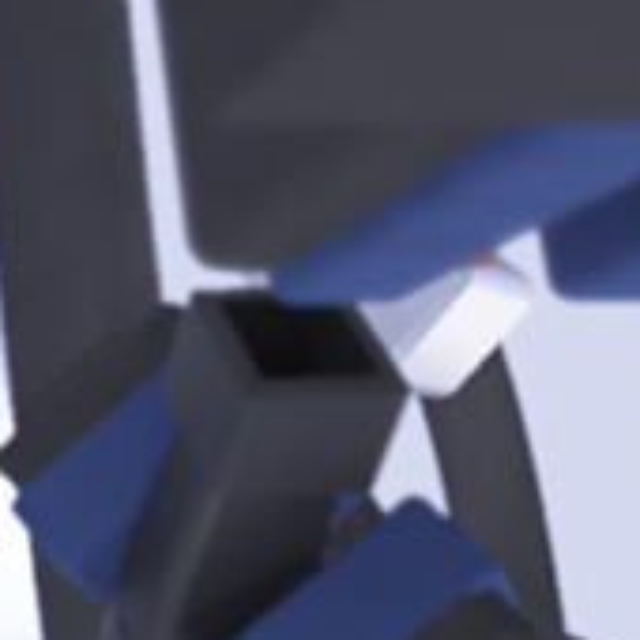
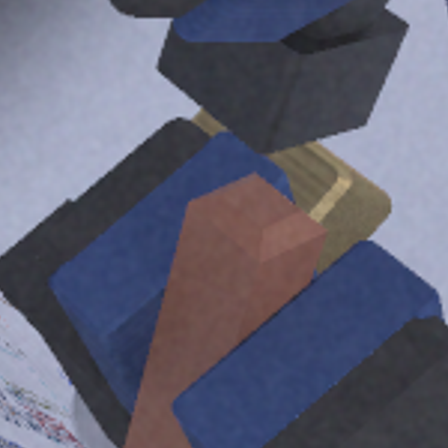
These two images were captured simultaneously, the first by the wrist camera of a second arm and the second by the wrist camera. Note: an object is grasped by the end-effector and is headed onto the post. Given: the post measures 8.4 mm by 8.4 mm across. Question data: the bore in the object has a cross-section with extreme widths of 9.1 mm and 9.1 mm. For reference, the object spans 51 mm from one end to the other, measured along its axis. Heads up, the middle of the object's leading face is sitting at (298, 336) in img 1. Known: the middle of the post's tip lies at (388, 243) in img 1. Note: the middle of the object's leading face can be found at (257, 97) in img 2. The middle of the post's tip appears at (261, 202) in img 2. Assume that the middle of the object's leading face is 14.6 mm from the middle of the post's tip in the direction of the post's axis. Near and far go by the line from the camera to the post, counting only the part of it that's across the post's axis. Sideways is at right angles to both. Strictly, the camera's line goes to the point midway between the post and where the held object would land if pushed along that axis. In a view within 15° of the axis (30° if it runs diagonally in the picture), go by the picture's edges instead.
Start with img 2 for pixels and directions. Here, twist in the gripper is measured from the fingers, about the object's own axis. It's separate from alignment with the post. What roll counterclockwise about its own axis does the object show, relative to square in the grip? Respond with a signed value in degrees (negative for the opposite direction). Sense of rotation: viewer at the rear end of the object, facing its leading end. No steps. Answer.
23.2

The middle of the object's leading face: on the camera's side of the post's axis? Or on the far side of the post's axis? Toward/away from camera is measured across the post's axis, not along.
Camera's side

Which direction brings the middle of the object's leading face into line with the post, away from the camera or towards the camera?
Away

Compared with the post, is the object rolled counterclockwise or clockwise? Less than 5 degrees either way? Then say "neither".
neither

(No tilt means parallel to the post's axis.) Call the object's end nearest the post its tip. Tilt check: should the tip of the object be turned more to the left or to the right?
right

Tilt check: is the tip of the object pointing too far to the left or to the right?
left

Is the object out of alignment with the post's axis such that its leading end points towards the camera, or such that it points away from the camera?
Towards

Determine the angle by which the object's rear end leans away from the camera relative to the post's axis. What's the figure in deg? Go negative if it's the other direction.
5.4

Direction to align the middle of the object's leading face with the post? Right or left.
Right

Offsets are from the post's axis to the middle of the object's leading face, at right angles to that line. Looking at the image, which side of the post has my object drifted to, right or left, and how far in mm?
Left, 2.6 mm

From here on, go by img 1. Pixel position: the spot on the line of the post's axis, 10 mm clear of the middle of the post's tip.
(340, 343)

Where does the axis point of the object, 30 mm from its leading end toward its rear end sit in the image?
(207, 604)

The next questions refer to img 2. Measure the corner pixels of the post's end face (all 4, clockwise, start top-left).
(221, 194), (260, 176), (302, 210), (263, 228)

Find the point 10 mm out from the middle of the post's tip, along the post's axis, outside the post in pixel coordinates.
(286, 120)

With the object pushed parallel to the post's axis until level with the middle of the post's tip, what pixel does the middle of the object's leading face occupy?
(223, 220)

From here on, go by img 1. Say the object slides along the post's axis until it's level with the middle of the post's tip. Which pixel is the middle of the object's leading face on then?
(362, 194)

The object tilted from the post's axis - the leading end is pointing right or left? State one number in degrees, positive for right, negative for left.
-4.0
